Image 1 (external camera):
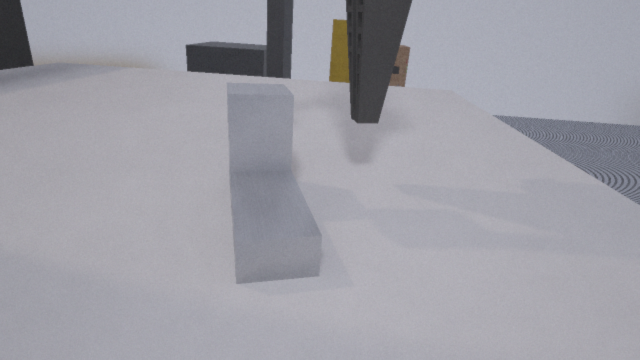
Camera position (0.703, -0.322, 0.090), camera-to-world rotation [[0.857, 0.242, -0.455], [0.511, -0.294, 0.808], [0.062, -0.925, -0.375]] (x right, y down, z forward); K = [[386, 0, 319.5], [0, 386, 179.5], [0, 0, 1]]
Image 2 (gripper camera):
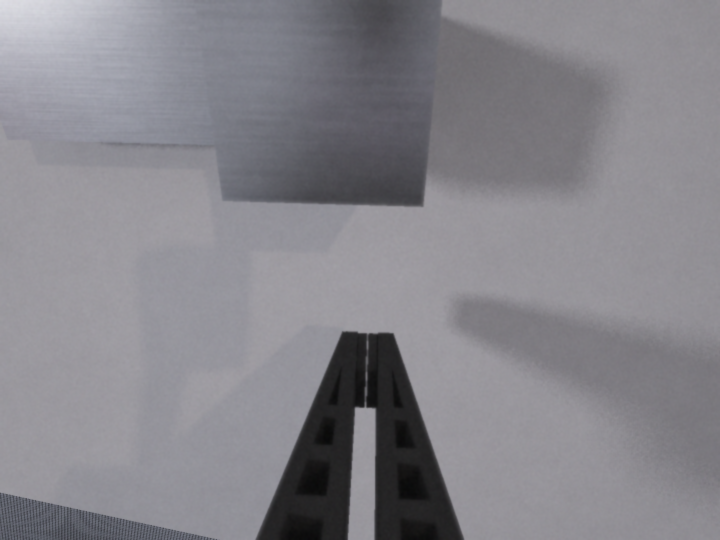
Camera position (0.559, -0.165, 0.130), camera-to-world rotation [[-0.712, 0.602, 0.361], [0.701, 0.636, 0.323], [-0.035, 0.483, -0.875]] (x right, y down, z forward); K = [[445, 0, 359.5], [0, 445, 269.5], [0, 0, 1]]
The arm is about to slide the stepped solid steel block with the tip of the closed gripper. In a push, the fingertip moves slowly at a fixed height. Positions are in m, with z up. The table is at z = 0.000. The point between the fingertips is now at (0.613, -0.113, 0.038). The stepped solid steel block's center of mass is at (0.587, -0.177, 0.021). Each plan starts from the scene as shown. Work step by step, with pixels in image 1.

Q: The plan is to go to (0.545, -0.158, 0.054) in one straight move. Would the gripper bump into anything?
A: Path of the gripper's tip: (364, 120) to (223, 86)
Height above the table: 0.038 m to 0.054 m
After 0.042 m, a finger hits the stepped solid steel block at (284, 85).
Answer: Yes

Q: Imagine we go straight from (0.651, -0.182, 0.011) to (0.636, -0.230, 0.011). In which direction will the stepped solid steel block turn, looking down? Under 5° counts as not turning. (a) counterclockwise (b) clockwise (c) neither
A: Center of mass: (261, 166)
Path: (369, 225) to (274, 266)
Looking along the push, its line passes 0.062 m left of the center of mass.
Pushing on the left turns it clockwise.
Answer: b

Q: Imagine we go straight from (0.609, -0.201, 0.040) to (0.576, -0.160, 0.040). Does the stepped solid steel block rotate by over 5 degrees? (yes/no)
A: Center of mass: (261, 166)
Path: (266, 150) to (265, 120)
Looking along the push, its line passes 0.002 m right of the center of mass.
That leaves almost no lever to turn it.
Answer: no

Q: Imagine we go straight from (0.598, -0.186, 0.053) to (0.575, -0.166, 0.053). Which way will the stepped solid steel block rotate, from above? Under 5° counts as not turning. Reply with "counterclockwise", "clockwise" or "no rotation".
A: Center of mass: (261, 166)
Path: (268, 110) to (257, 97)
The line of the push goes through the center of mass.
That leaves almost no lever to turn it.
Answer: no rotation

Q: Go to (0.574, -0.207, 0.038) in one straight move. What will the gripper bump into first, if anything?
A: Path of the gripper's tip: (364, 120) to (194, 141)
Height above the table: 0.038 m to 0.038 m
After 0.043 m, a finger hits the stepped solid steel block at (293, 94).
Answer: The stepped solid steel block

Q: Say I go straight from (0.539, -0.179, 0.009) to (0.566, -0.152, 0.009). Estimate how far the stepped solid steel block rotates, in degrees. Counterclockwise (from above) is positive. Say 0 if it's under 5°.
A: Center of mass: (261, 166)
Path: (192, 168) to (260, 166)
Looking along the push, its line passes 0.032 m left of the center of mass.
Pushing on the left turns it clockwise.
Answer: -27

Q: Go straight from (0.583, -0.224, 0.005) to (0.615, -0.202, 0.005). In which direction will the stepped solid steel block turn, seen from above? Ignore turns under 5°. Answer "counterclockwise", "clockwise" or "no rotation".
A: Center of mass: (261, 166)
Path: (184, 230) to (274, 232)
Looking along the push, its line passes 0.036 m right of the center of mass.
Pushing on the right turns it counterclockwise.
Answer: counterclockwise
